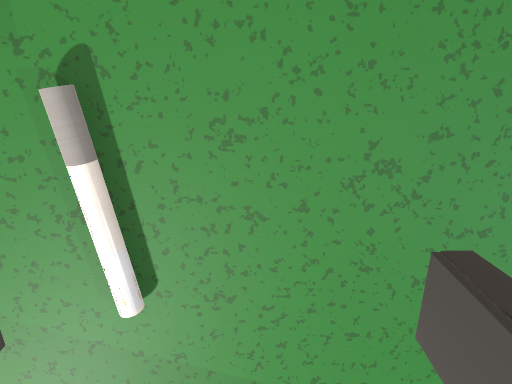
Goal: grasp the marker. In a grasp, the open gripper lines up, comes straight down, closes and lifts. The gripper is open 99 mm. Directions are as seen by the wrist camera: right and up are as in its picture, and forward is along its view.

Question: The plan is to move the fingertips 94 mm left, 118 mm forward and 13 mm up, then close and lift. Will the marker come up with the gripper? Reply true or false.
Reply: true

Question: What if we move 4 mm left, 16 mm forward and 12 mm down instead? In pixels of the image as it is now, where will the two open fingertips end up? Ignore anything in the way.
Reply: [23, 327] and [379, 320]

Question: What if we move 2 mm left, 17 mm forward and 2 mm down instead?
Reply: [33, 289] and [384, 282]
